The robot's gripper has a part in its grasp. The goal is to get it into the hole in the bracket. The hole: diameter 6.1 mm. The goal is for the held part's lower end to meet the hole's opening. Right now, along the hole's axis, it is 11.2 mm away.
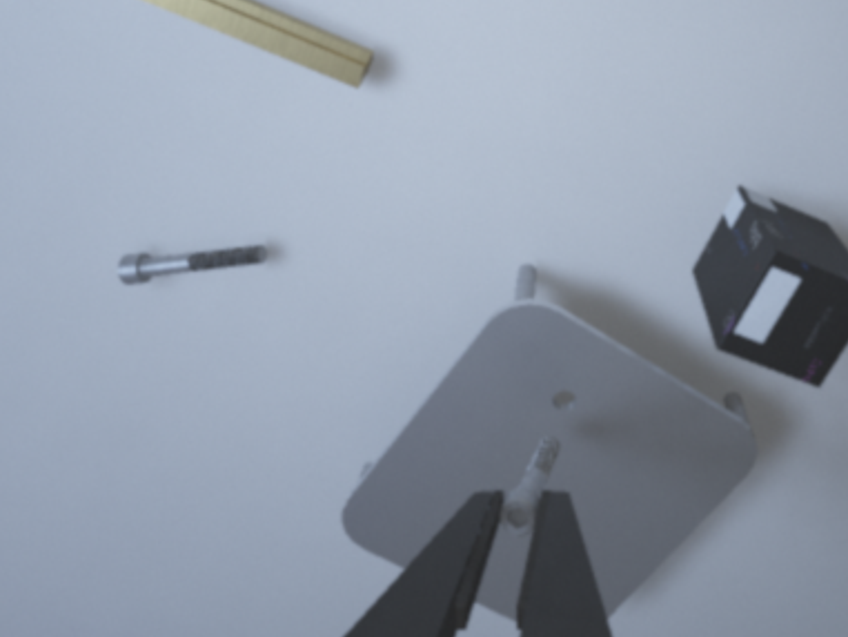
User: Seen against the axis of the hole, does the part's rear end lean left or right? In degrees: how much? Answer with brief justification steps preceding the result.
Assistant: Tip at (550, 446)
30 mm back along its center line: (522, 506)
If it were straight, that would be at (546, 549)
The difference has a component of 24.9 px left
At about 4.92 px/mm, that's 24.9 / 4.92 = 5.1 mm
Its rear end leans asin(5.1 / 30) = 10° that way, so its tip points right
Answer: 10 deg left
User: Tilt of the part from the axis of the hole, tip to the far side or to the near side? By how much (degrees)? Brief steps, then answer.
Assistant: Tip at (550, 446)
30 mm back along its center line: (522, 506)
If it were straight, that would be at (546, 549)
The difference has a component of 35.2 px to the near side
At about 3.79 px/mm, that's 35.2 / 3.79 = 9.3 mm
Its rear end leans asin(9.3 / 30) = 18° that way, so its tip points to the far side
Answer: 18 deg to the far side
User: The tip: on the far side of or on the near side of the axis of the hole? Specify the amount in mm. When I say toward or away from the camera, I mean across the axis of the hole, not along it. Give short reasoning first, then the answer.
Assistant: Tip at (550, 446), hole at (564, 400)
Gap along the axis ≈ 11.2 mm
Pushed straight in, it lands at (551, 415)
Its miss has a component of 14.3 px to the far side
Scale that way ≈ 3.24 px/mm
Offset = 14.3 / 3.24 = 4.4 mm
Answer: 4.4 mm to the far side
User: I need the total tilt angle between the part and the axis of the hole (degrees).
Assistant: 21
